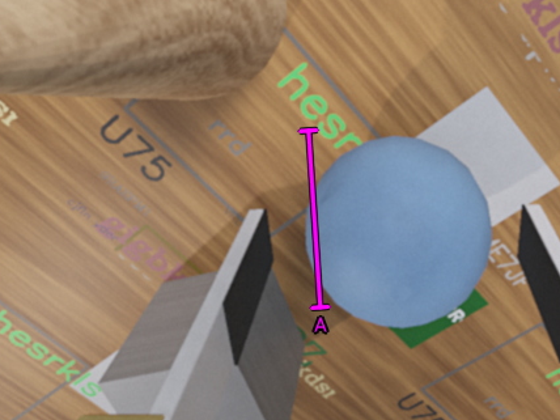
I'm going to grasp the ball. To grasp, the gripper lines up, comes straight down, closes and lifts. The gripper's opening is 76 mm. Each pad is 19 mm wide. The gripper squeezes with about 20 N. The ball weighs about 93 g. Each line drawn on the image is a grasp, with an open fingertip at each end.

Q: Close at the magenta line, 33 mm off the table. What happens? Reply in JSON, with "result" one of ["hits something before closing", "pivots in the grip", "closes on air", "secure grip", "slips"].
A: {"result": "slips"}
